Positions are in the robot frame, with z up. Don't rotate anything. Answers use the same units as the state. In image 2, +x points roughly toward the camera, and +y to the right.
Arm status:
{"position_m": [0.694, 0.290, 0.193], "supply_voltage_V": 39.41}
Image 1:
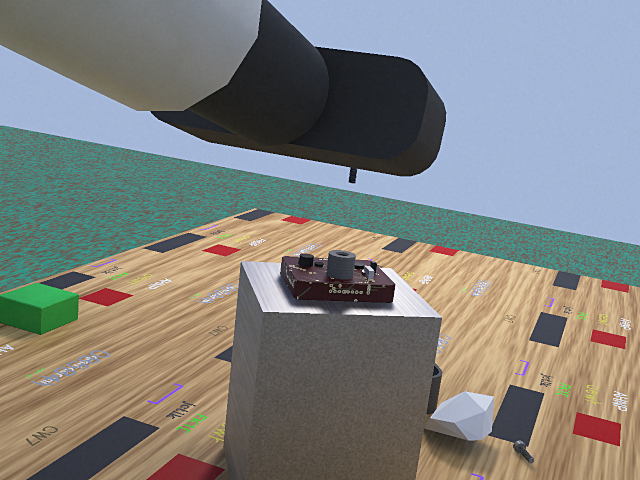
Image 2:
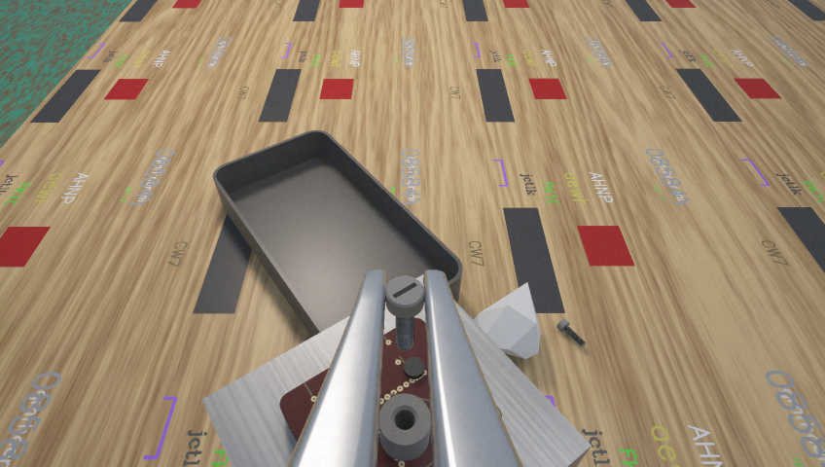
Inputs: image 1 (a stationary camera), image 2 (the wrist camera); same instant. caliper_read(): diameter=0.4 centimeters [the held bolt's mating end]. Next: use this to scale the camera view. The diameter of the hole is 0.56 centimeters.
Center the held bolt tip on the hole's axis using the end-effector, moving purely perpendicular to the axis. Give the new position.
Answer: [0.695, 0.290, 0.193]
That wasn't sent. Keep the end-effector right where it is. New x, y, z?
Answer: [0.694, 0.290, 0.193]
